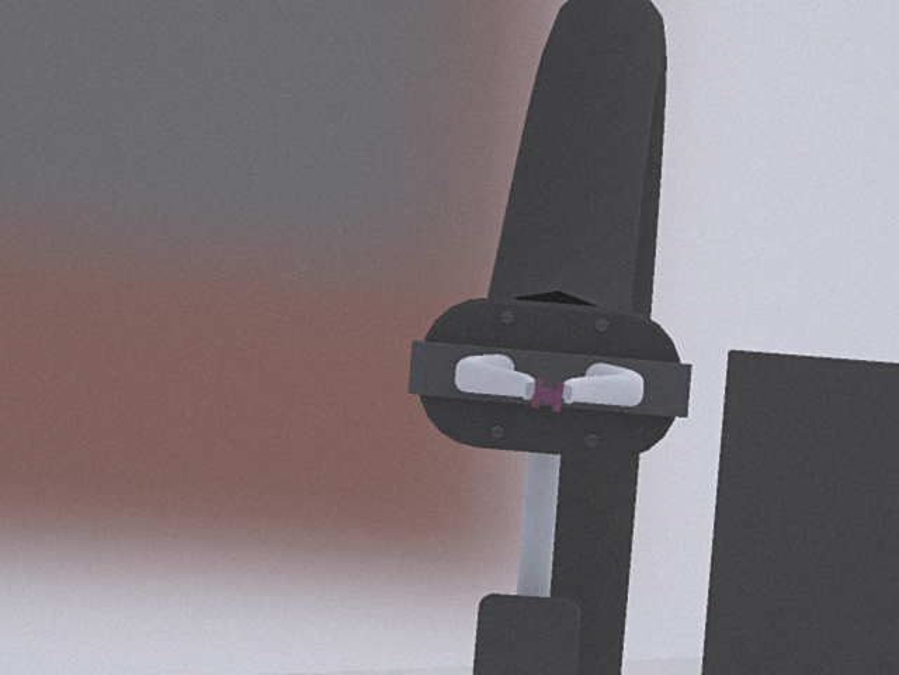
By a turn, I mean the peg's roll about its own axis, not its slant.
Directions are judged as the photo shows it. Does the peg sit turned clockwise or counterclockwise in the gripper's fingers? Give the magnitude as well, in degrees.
6° clockwise
